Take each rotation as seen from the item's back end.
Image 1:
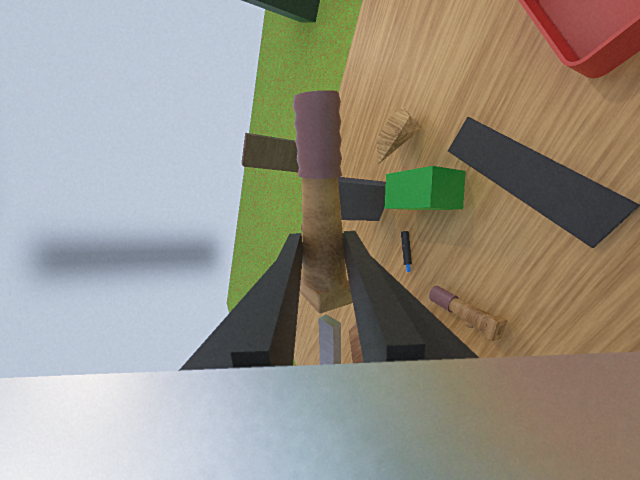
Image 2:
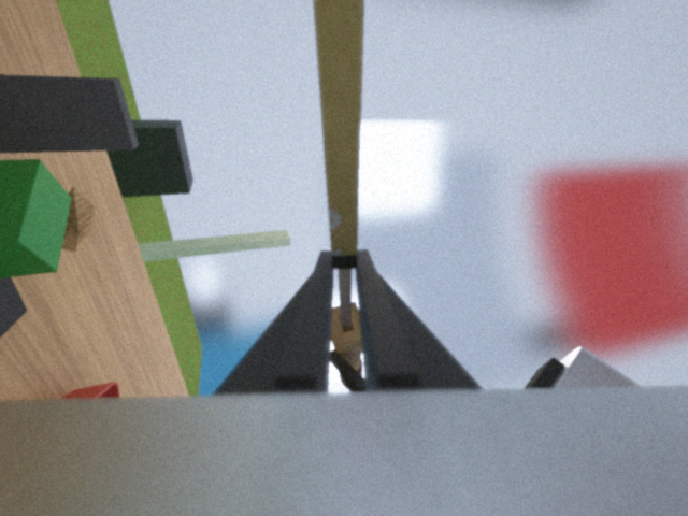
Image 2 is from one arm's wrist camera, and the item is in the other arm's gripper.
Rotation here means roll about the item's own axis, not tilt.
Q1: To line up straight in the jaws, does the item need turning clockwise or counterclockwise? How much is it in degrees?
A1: Clockwise, 26.4°
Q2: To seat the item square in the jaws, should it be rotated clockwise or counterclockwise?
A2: Clockwise
